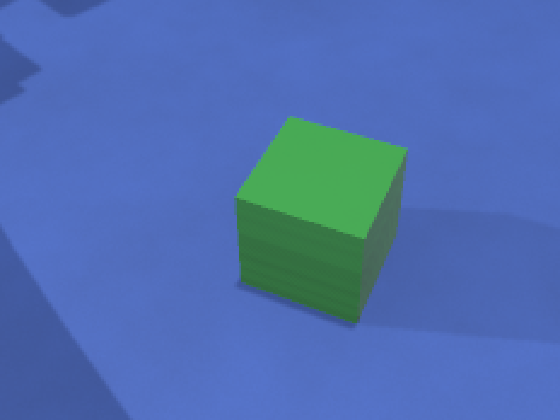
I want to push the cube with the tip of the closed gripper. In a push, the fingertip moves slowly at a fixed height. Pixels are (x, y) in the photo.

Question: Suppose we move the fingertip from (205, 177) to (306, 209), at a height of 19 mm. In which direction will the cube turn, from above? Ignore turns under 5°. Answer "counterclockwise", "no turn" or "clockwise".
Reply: no turn

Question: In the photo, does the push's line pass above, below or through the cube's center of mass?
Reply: Through it

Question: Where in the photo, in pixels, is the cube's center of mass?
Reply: (322, 217)
